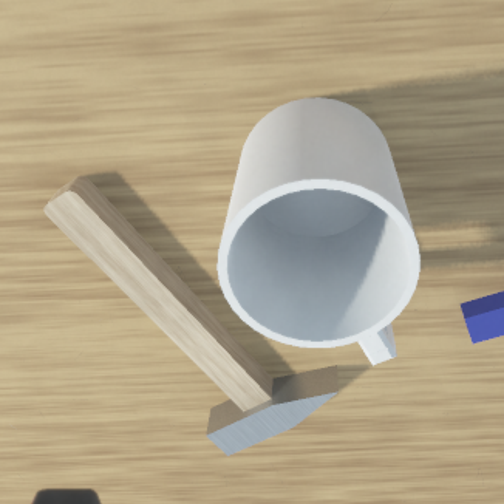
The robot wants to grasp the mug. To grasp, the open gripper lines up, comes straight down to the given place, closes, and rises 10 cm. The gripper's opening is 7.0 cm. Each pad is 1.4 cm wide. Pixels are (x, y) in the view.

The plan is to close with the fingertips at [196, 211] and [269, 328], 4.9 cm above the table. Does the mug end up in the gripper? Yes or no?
No
